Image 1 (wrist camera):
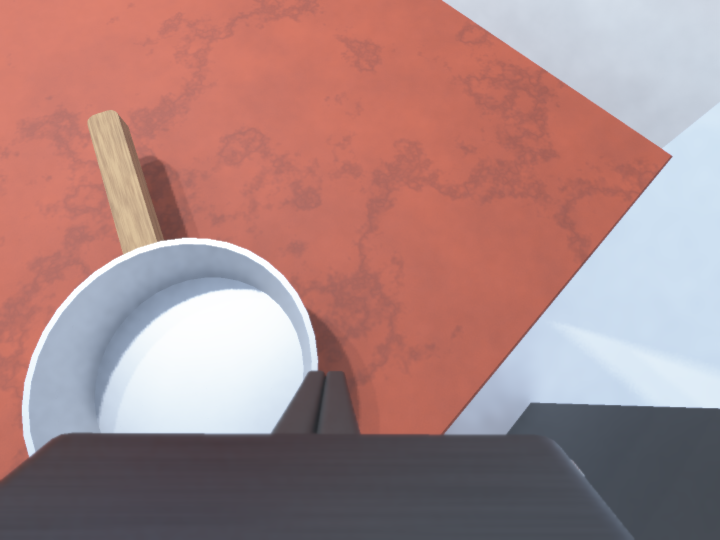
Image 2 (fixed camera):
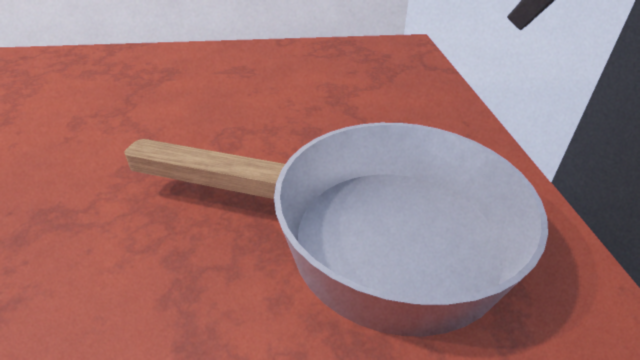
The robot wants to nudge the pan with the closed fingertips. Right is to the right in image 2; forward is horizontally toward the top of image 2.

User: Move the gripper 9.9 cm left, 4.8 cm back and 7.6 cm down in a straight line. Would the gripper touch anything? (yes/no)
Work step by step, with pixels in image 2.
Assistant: Path of the gripper's tip: (516, 22) to (355, 164)
Height above the table: 12.9 cm to 5.3 cm
Nothing is in the way.
Answer: no
